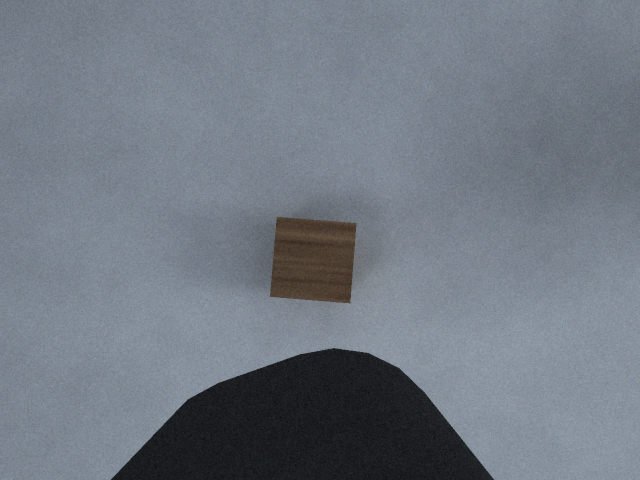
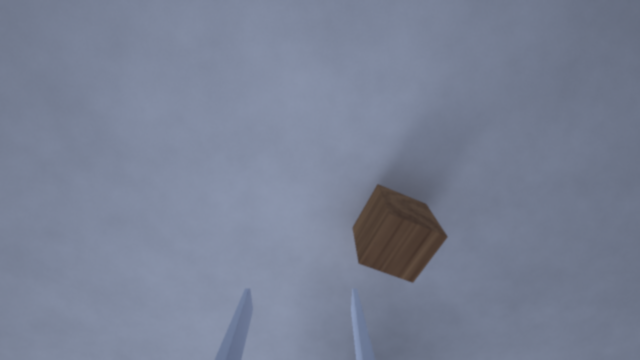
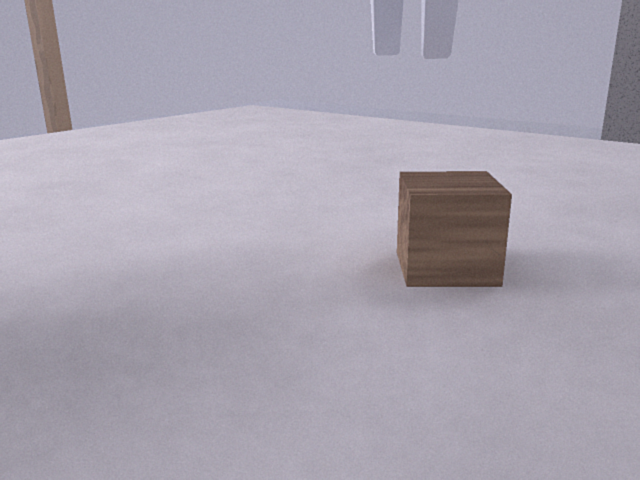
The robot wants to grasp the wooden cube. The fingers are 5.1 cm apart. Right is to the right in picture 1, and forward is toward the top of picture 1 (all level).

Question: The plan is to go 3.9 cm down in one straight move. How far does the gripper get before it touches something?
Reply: All the way
